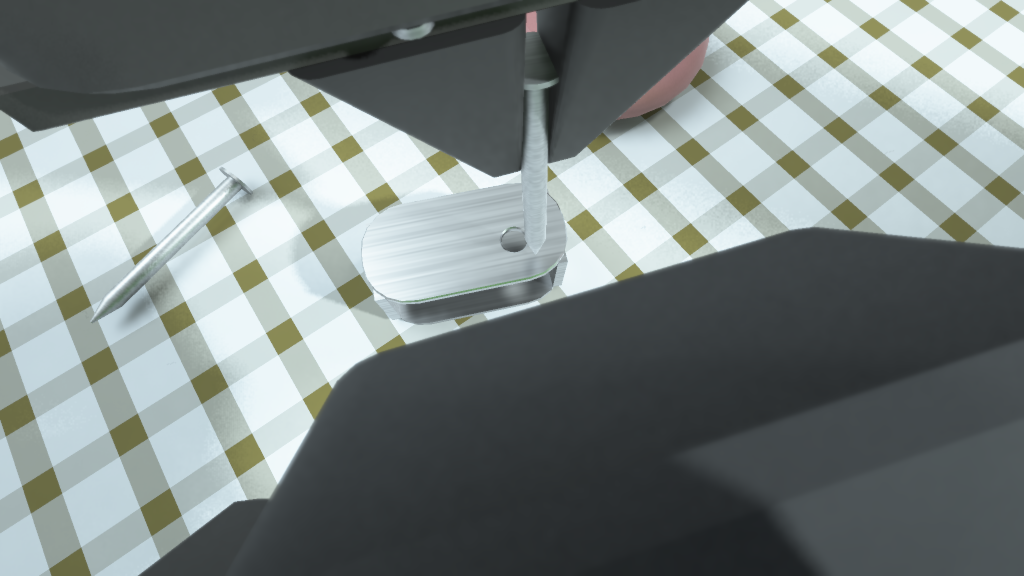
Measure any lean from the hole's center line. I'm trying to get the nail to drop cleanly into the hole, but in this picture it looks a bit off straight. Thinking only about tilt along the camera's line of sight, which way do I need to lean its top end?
Toward the camera

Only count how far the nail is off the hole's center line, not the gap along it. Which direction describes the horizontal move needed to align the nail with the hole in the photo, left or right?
Left

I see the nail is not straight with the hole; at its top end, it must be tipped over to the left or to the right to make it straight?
It must be tipped to the right.

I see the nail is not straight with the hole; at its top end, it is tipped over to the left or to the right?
It is tipped to the left.

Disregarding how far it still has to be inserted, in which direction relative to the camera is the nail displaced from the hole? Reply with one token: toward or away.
toward

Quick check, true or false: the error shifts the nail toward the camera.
True

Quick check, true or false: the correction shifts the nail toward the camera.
False
